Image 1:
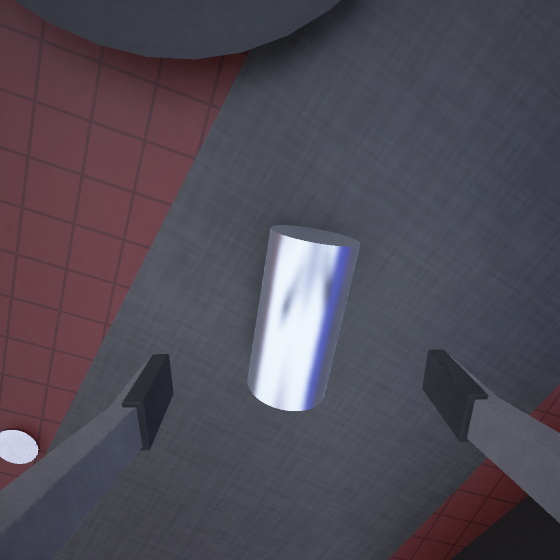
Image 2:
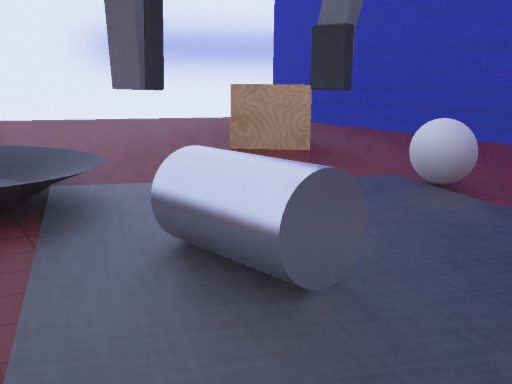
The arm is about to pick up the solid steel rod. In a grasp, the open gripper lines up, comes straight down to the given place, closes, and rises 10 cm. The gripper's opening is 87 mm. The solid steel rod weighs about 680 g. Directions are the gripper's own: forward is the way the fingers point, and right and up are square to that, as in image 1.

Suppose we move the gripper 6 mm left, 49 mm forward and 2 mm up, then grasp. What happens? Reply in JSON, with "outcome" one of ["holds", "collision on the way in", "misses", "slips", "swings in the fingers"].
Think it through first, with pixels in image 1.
Open fingertips: (187, 311) and (368, 308)
Their height above the table: 12 mm
Way in: clear.
The fingers overlap it by 27 mm from their tips.
Width at the pads: 40 mm
Once gripped, the pads press on it about 5° from head-on.
Weight: about 680 g
Center of mass: (299, 315), 0 mm horizontally from the middle of where it's gripped
The pads can hold that.
Answer: {"outcome": "holds"}

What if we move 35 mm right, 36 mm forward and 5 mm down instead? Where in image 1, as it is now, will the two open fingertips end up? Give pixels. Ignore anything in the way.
(274, 337) and (464, 334)

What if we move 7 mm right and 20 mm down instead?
(198, 422) and (436, 417)

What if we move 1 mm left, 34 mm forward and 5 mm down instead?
(192, 338) and (387, 335)

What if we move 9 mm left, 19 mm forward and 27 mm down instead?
(169, 404) and (375, 399)

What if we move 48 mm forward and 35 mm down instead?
(204, 379) and (374, 376)

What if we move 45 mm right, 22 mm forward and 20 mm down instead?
(297, 384) and (498, 380)

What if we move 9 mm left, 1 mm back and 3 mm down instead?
(146, 383) and (400, 378)
